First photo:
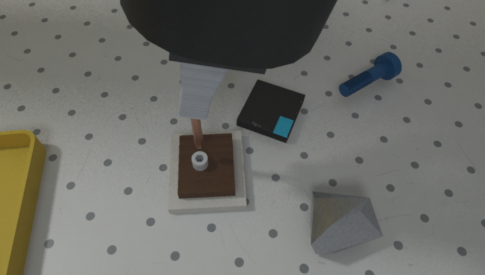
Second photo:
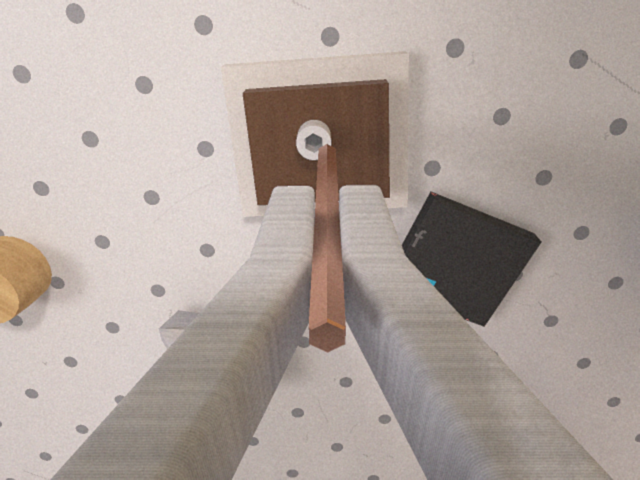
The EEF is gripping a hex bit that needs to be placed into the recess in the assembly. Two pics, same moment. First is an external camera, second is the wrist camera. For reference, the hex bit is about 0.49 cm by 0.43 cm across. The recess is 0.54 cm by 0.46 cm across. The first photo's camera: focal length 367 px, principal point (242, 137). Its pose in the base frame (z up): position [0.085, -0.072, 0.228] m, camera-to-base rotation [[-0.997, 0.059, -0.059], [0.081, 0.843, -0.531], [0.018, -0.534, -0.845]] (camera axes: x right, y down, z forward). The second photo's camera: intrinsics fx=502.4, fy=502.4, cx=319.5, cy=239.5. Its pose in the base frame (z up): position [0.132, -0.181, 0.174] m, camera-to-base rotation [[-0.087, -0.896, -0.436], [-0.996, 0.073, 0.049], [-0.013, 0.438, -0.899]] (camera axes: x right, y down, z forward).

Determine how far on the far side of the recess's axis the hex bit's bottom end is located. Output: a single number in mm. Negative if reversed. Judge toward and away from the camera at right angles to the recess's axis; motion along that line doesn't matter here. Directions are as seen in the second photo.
0
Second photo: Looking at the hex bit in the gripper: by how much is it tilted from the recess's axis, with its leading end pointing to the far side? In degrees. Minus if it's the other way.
0
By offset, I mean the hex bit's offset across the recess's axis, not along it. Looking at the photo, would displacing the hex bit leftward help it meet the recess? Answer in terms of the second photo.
Yes
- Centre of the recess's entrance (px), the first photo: (199, 158)
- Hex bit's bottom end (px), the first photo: (199, 145)
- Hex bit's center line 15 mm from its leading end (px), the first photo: (197, 131)
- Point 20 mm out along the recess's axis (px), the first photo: (196, 139)
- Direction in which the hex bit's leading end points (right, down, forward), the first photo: [-0.02, 0.53, 0.85]
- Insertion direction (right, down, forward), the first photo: [-0.02, 0.53, 0.85]
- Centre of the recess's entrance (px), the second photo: (313, 143)
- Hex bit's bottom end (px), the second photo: (327, 152)
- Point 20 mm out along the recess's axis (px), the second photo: (311, 166)
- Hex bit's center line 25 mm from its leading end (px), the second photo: (327, 187)
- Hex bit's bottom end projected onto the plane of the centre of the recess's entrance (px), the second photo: (327, 144)
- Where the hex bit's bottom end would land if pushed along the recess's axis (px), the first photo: (200, 152)
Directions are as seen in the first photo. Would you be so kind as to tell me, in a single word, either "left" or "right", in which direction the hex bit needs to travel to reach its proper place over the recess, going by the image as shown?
left
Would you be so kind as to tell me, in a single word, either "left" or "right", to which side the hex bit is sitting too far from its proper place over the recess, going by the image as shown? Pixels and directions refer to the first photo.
right
